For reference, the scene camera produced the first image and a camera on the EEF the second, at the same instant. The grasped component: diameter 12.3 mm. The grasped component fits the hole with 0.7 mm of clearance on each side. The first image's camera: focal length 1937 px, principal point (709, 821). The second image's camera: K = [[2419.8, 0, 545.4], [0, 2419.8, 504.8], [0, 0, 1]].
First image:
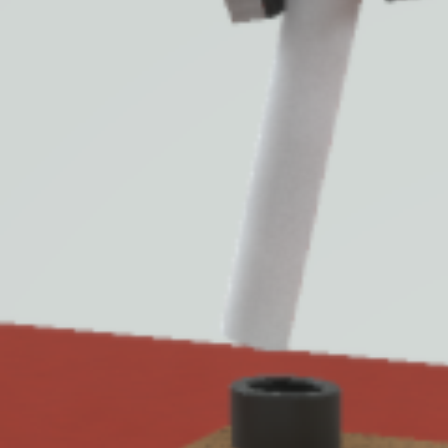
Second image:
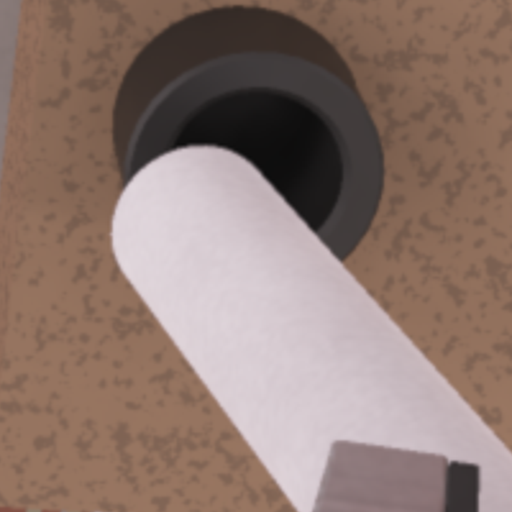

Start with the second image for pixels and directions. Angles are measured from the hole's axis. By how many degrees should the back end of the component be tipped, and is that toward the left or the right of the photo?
12°, toward the left.
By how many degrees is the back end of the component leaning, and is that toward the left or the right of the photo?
12°, toward the right.
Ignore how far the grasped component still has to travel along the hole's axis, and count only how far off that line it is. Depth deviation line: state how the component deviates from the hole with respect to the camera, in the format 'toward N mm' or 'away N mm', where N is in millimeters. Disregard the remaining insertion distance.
toward 1 mm
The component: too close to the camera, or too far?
Too close
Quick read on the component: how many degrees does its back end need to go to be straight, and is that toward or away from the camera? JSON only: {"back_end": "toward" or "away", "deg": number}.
{"back_end": "toward", "deg": 5}
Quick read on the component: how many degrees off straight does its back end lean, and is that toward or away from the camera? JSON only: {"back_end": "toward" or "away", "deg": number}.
{"back_end": "away", "deg": 5}
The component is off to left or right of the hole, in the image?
Left
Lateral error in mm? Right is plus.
-5 mm
